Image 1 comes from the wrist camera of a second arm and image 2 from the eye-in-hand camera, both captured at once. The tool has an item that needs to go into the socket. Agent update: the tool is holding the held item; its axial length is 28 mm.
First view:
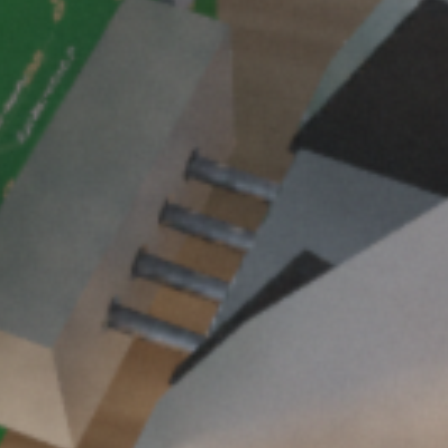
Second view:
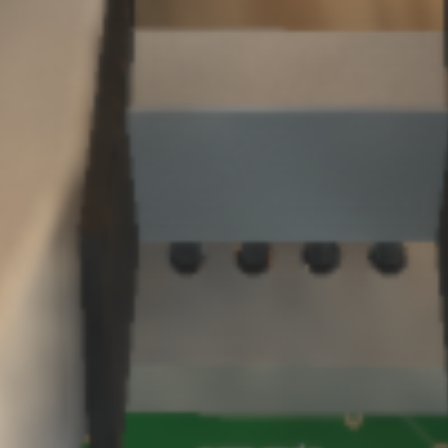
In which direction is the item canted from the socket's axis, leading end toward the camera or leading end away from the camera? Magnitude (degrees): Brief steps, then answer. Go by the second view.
If it were straight, the item would be seen about 25° from end-on
It's seen about 25° from end-on
Its tail end leans 25 - 25 = 0°
Answer: 0°

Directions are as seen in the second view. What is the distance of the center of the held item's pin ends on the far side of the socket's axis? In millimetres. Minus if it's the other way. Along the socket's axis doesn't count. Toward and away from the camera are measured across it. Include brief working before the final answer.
The second view: leading end at (287, 252), socket at (287, 256)
The first view: leading end at (154, 239), socket at (152, 237)
Let g be the gap along the axis, d the offset away from the second view's camera, and s the offset to the right in the second view
s ≈ 0.0 mm
In the second view it looks 0.3 mm out along the axis: 0.42 g + 0.91 d = 0.3
In the first view it looks 0.2 mm out along the axis: 0.96 g + 0.23 d - 0.13 s = 0.2
Solving: g = 0.1 mm, d = 0.3 mm
Answer: 0.3

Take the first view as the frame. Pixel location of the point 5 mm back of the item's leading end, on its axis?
(212, 259)

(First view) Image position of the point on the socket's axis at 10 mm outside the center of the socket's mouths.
(268, 278)

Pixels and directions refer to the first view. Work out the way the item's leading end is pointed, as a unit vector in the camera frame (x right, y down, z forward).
[-0.93, -0.32, 0.19]

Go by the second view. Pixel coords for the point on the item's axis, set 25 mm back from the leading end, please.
(288, 87)

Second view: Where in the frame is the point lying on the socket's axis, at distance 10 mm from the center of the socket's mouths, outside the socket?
(287, 195)

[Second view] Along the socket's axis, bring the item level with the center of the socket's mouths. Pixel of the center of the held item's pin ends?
(287, 253)

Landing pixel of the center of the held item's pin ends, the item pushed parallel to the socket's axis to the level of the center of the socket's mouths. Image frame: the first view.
(152, 238)
